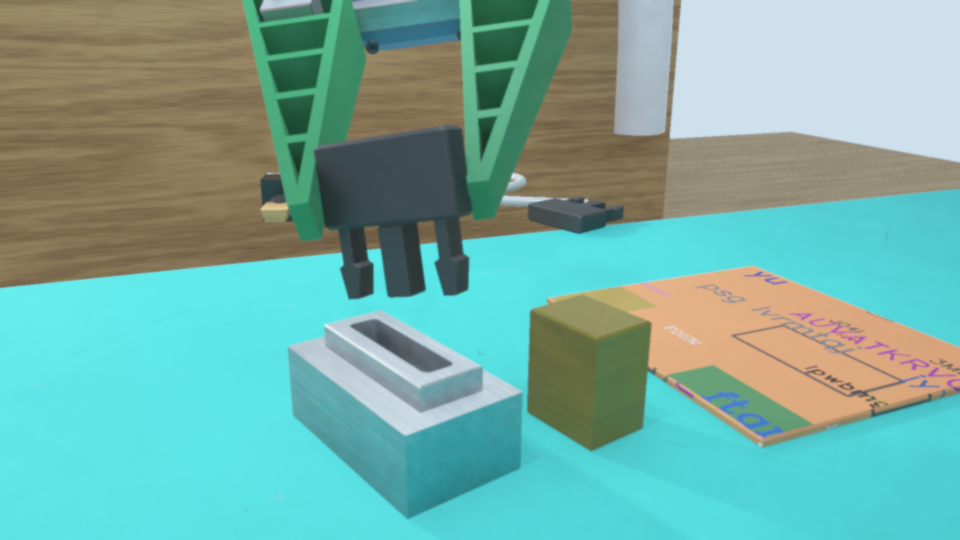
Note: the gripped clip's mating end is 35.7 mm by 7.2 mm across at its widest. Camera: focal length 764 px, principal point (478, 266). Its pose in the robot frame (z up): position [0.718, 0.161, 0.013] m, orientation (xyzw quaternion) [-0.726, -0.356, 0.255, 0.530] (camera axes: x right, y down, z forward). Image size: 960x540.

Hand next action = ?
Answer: Tilt the gripped clip's upper end 6° right and 11° closer to the camera, pivoting on its lower end. Twist it 25° clockwise, as seen from its upper end. Shift the gripped clip 2.5 mm left and 1.5 mm closer to the camera. Then push it straight in.
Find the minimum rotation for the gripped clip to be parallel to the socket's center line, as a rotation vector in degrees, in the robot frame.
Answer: [1, 13, 0]
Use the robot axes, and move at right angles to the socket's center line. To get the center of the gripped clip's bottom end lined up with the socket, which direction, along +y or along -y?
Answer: -y
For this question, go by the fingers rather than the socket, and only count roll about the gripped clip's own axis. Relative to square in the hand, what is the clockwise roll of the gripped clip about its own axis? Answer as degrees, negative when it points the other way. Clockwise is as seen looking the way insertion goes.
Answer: 24
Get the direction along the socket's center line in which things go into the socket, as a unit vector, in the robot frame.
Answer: [0.00, 0.00, -1.00]
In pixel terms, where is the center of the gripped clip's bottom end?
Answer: (407, 294)
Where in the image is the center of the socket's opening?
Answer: (398, 343)
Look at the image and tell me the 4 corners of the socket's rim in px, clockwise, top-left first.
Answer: (347, 325), (375, 318), (455, 364), (425, 374)
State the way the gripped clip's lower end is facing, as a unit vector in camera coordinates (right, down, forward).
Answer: [0.12, 0.98, 0.13]
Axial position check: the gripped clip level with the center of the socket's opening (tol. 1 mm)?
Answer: No
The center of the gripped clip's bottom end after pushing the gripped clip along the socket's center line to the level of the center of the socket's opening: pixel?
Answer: (408, 340)
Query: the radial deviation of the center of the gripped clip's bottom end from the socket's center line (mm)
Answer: 2.9
